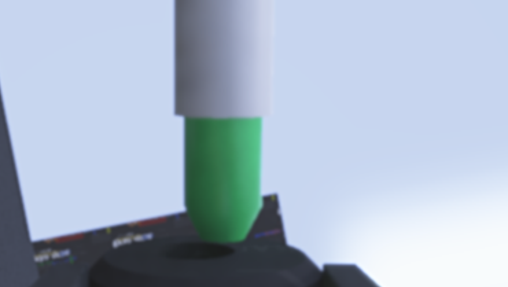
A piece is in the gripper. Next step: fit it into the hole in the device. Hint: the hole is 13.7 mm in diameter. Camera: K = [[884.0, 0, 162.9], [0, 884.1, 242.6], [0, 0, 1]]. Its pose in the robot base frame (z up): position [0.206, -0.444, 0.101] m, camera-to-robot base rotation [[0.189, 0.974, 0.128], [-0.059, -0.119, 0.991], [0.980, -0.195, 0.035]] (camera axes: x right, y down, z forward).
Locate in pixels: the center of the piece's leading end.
[222, 237]
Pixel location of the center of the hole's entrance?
[193, 250]
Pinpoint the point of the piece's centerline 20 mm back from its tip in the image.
[222, 111]
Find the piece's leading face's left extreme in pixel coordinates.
[199, 237]
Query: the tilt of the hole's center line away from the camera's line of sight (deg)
78°
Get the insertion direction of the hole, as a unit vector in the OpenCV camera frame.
[0.01, 0.98, 0.20]
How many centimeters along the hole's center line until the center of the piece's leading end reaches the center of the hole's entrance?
0.27 cm
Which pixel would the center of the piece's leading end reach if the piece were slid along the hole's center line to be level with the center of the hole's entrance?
[222, 254]
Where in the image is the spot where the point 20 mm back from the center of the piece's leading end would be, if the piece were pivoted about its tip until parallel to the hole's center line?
[222, 111]
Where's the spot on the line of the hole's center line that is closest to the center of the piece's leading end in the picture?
[193, 234]
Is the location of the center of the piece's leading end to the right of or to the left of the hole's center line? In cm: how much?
right, 0.46 cm
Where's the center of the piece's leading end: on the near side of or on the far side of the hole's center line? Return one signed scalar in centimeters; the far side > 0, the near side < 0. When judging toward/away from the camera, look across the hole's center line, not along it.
-0.28
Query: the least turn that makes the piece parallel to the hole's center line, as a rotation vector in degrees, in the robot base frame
[0, 0, 0]
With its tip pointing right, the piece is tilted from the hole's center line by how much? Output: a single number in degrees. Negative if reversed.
0
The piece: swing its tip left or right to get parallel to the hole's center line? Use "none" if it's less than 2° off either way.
none
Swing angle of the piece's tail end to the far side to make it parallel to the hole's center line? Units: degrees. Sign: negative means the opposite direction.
0
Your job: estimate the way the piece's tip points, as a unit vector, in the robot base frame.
[0.98, 0.08, -0.18]
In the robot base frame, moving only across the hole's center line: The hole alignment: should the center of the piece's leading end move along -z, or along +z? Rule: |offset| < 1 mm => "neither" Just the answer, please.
-z
